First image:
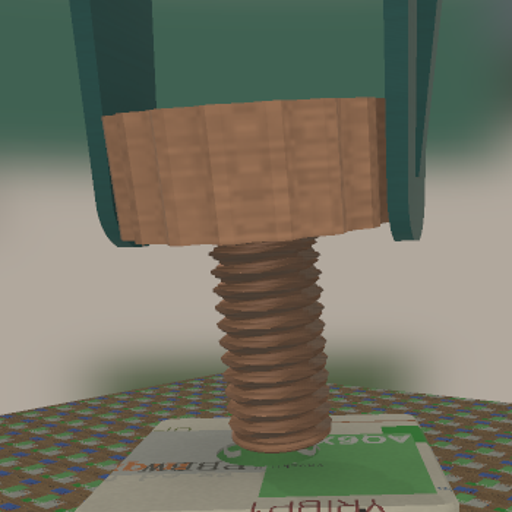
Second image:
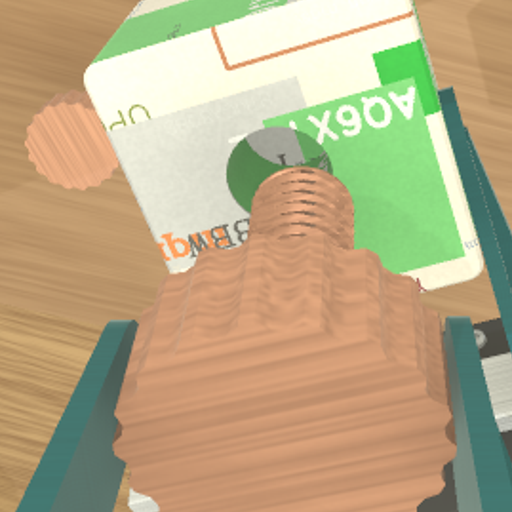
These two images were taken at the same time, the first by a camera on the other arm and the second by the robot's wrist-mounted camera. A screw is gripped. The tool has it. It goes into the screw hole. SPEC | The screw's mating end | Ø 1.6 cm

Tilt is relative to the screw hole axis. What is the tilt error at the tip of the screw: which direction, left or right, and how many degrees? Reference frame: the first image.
Right, 3°
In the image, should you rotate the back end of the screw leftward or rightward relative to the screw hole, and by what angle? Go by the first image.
Rightward, 3°
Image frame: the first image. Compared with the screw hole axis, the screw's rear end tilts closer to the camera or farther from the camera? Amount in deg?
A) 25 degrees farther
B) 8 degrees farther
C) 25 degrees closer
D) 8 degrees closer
D
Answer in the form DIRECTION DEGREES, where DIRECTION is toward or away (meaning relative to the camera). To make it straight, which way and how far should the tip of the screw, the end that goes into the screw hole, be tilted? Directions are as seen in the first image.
toward 8
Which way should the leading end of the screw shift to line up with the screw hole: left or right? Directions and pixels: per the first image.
Left
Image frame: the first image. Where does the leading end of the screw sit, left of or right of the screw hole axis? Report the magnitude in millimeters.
Right, 2.3 mm
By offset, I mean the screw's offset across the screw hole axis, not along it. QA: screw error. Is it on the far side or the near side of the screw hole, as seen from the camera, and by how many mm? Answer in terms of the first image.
Near side, 4.5 mm
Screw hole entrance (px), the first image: (268, 451)
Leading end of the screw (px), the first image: (281, 433)
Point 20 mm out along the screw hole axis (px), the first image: (263, 327)
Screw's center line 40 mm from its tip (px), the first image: (256, 162)
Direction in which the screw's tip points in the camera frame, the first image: [0.06, 0.94, 0.34]
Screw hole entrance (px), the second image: (279, 176)
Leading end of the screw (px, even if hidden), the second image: (303, 207)
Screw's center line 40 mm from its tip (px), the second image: (288, 405)
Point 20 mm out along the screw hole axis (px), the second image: (269, 239)
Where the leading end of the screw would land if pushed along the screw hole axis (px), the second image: (304, 195)
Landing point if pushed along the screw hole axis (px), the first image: (282, 458)
